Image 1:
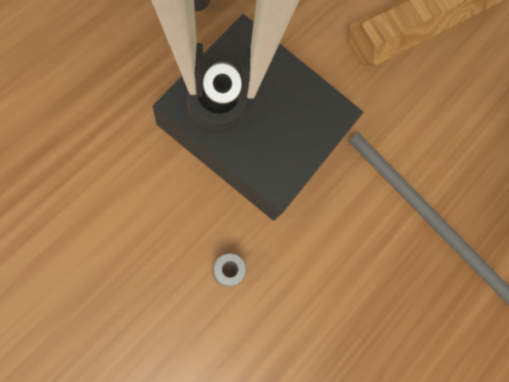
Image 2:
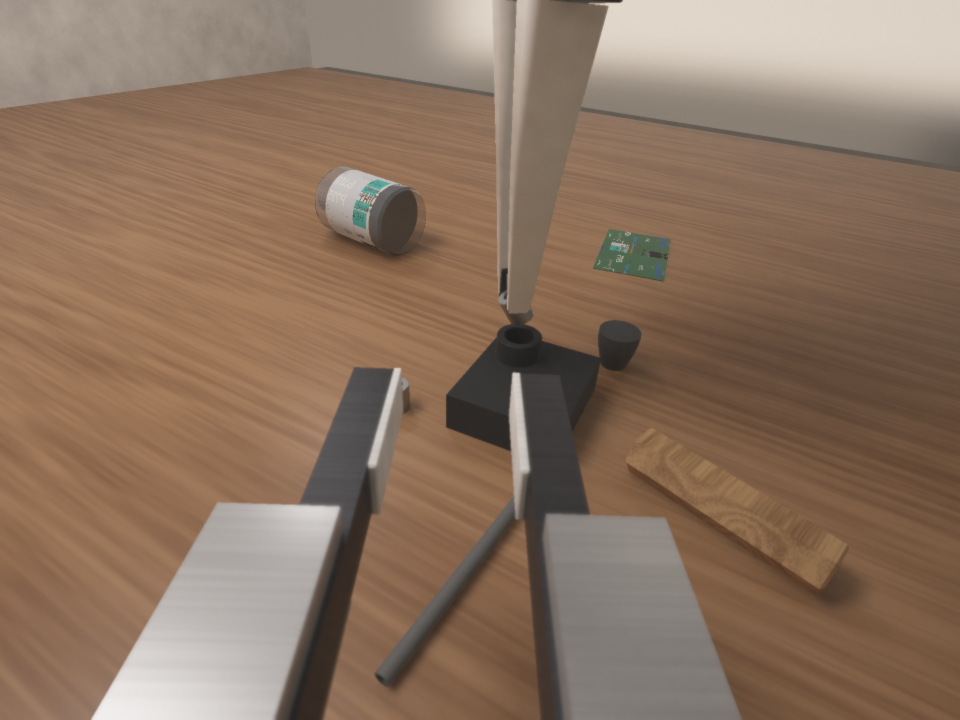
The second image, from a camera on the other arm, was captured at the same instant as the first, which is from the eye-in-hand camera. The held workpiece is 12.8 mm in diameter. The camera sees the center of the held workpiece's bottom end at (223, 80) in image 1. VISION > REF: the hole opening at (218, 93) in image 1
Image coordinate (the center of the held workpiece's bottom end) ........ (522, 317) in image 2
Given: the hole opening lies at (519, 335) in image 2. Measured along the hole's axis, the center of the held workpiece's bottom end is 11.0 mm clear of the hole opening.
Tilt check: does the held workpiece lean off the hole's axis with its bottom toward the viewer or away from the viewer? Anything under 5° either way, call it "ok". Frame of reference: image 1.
away
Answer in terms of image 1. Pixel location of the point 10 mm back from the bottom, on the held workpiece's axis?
(222, 82)
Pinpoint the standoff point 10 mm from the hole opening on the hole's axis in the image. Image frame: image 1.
(220, 81)
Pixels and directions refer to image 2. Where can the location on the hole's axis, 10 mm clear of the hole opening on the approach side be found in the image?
(521, 318)
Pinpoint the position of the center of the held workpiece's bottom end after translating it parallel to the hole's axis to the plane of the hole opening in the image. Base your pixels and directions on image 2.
(520, 336)
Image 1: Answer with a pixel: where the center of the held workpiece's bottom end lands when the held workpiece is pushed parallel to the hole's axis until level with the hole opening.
(221, 93)
